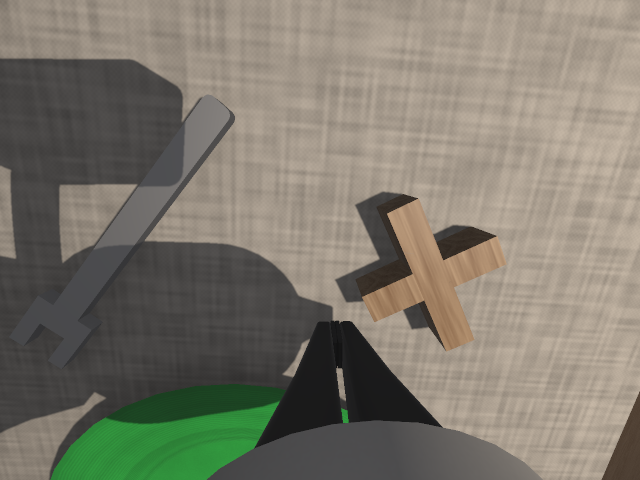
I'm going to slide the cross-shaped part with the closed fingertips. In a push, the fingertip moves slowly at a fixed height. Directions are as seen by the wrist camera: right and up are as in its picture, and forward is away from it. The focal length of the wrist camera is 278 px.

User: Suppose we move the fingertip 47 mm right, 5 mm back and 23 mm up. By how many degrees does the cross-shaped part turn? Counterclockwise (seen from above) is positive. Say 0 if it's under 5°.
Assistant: 18
